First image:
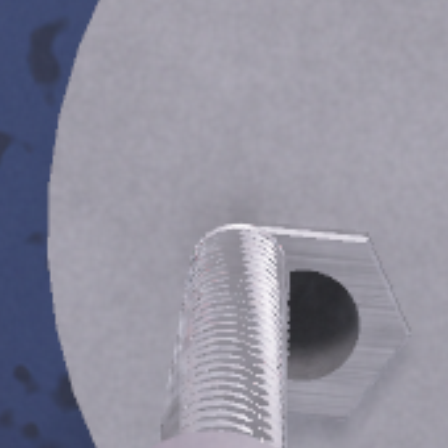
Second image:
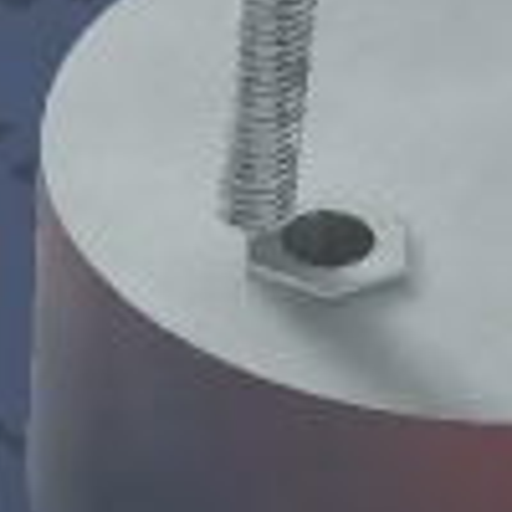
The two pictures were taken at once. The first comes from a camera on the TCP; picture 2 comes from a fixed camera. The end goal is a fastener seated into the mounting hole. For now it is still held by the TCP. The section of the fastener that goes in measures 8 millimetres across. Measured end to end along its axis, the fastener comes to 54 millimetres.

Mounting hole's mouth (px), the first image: (302, 325)
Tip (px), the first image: (238, 268)
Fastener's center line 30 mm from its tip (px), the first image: (225, 414)
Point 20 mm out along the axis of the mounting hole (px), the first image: (317, 397)
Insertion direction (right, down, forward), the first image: [-0.06, -0.25, 0.97]
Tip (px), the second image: (253, 208)
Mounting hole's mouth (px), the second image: (328, 239)
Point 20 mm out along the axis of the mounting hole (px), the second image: (343, 72)
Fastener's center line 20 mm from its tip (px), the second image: (269, 54)
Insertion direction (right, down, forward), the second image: [0.06, 0.72, 0.70]
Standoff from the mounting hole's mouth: 2.4 mm
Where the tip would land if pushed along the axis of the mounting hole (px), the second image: (252, 228)
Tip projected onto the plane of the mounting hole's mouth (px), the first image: (238, 261)
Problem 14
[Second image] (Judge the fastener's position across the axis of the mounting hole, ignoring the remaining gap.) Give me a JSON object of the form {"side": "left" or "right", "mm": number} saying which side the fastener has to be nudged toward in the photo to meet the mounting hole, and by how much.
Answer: {"side": "right", "mm": 7.5}
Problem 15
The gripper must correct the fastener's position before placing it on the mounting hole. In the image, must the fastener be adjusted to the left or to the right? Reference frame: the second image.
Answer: To the right
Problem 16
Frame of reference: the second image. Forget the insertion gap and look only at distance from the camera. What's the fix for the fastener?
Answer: Move it toward the camera.
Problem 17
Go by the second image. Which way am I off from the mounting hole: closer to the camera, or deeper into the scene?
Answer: Deeper into the scene.
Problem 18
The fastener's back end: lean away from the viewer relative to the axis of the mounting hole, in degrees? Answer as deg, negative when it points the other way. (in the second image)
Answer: -6
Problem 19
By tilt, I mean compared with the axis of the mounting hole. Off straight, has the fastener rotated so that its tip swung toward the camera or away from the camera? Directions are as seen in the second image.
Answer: Away from the camera
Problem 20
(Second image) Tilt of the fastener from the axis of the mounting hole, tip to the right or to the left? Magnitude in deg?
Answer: Left, 1°
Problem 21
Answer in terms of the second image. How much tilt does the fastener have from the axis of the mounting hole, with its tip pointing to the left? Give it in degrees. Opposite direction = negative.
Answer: 1
